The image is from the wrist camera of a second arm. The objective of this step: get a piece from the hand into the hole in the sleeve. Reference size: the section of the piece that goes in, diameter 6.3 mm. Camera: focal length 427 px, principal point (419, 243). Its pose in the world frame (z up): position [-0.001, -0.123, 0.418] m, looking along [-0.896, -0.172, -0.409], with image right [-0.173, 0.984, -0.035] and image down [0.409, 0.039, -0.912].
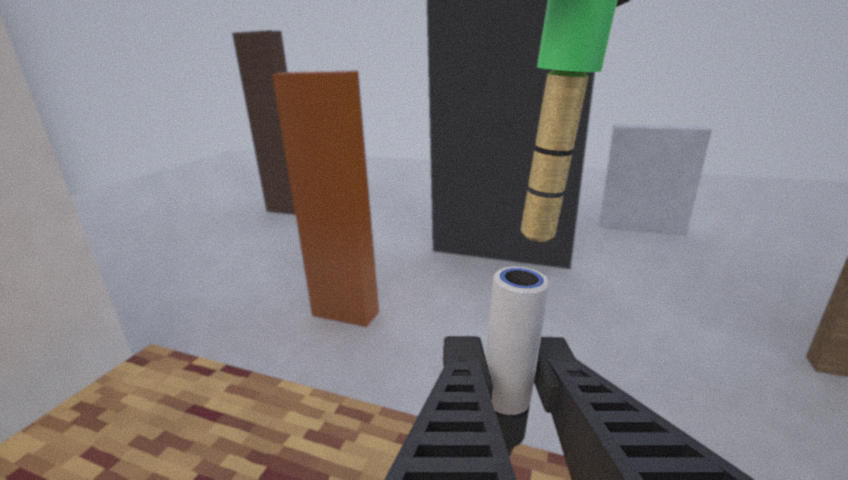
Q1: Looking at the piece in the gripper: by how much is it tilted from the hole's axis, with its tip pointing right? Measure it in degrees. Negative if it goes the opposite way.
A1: -2
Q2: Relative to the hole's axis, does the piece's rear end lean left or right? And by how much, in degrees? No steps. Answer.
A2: right, 2°
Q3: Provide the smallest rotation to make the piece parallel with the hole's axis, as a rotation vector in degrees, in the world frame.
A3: [2, -3, 0]
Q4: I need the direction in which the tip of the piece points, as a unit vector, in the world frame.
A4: [-0.02, -0.09, -1.00]
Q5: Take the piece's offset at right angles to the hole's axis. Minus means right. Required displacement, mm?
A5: 1.9 mm
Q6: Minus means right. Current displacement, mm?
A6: -1.9 mm
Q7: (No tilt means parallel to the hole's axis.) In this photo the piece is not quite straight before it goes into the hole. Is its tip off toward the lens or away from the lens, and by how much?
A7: Away from the lens, 2°
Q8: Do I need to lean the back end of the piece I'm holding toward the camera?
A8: No.
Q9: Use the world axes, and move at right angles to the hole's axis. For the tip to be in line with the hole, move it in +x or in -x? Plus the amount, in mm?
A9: -x, 0.6 mm
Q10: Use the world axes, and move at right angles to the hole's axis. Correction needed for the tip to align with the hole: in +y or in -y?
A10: -y
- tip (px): (536, 236)
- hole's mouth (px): (521, 277)
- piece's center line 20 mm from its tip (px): (556, 131)
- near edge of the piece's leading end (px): (536, 241)
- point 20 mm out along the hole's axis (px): (533, 181)
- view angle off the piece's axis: 67°
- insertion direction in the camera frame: [-0.02, 0.92, 0.39]
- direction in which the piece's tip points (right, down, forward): [-0.05, 0.90, 0.44]
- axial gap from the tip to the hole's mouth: 9.5 mm
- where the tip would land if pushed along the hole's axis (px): (530, 280)
